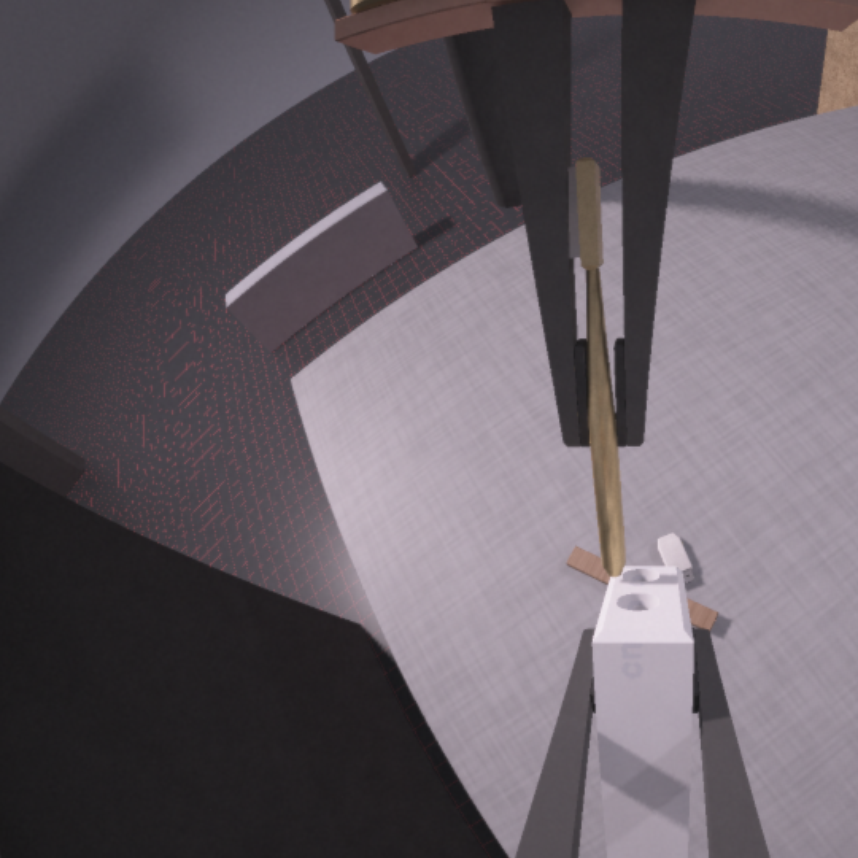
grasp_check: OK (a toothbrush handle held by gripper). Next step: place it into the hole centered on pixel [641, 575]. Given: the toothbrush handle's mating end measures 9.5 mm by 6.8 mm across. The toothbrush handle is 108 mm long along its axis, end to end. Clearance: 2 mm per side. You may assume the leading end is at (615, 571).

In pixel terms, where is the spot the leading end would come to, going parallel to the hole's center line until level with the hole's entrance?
(615, 580)

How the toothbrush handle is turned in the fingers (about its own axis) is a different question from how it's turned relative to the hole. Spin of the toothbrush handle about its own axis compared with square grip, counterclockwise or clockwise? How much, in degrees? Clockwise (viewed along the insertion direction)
0°

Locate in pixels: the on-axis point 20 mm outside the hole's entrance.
(640, 507)

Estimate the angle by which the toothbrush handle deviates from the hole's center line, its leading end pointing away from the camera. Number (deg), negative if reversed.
18

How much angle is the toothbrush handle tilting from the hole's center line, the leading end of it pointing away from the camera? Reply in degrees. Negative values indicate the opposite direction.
18

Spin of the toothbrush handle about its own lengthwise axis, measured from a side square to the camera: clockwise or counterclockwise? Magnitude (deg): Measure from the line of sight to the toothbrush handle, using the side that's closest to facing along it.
6° clockwise

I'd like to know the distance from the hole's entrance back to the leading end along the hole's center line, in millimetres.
2.6

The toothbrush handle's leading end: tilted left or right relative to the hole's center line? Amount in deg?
3° right

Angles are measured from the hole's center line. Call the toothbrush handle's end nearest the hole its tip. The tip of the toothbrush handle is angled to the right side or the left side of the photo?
It is angled to the right side.

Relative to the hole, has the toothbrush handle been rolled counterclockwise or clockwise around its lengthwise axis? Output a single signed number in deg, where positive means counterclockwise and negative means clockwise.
0

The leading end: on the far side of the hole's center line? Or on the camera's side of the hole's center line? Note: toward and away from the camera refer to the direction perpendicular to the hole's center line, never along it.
camera's side

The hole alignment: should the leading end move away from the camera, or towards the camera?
away
